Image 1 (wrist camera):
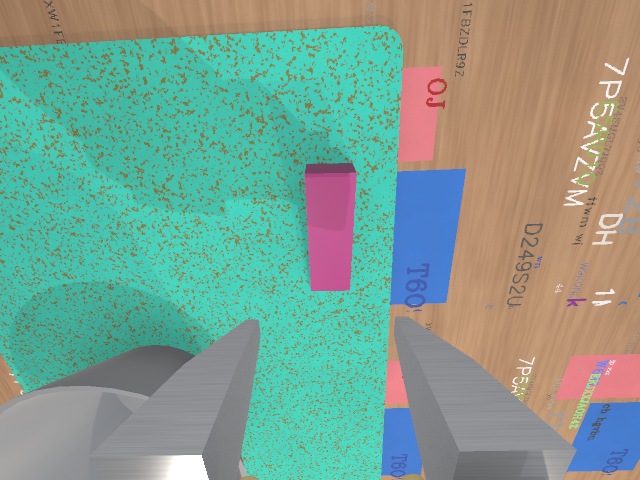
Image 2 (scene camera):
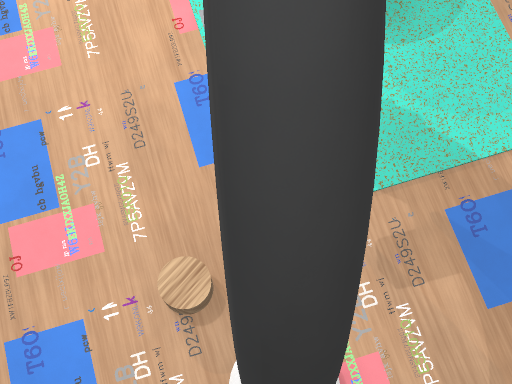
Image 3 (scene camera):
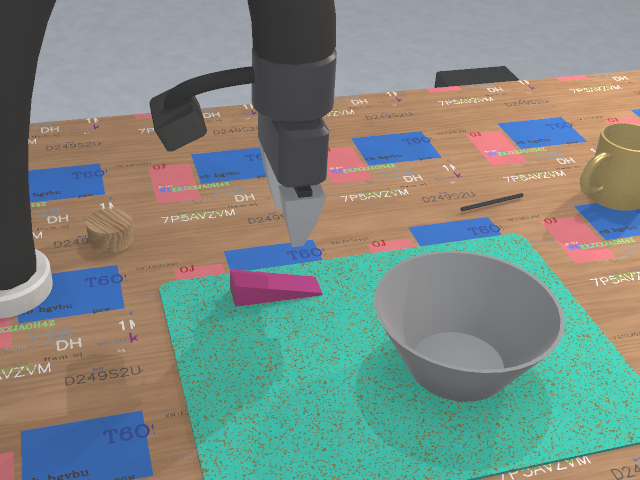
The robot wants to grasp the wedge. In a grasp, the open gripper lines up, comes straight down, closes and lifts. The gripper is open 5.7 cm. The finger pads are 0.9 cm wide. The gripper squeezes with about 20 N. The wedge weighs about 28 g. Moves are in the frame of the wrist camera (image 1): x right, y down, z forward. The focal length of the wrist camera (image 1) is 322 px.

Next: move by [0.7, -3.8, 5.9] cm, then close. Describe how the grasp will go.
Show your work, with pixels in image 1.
Open fingertips: [289, 238] and [383, 235]
Their height above the table: 1.0 cm
Way in: clear.
The fingers overlap it by 0.5 cm from their tips.
Width at the pads: 2.6 cm
Once gripped, the pads press on it head-on.
Weight: about 28 g
Center of mass: [330, 219], 1.1 cm horizontally from the middle of where it's gripped
The pads can hold that.
Answer: It's held firmly, and lifts cleanly.
